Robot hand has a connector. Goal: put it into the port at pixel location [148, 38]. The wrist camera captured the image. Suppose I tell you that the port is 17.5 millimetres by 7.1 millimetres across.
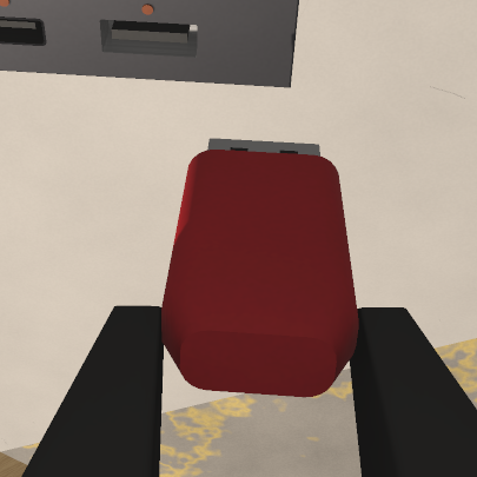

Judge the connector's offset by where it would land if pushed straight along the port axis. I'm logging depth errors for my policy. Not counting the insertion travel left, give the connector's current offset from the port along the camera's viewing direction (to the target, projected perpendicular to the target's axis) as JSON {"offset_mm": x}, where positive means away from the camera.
{"offset_mm": 1}

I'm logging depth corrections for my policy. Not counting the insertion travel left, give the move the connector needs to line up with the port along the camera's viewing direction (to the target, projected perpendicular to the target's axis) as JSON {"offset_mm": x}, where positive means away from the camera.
{"offset_mm": -1}

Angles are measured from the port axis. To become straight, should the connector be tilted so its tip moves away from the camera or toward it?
It should be tilted so its tip moves toward the camera.

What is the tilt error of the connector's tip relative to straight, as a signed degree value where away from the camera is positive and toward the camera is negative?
+14.3°

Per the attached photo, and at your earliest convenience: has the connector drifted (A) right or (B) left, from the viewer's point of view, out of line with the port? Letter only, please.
A

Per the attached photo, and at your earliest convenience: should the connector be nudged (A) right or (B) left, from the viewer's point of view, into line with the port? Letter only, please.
B
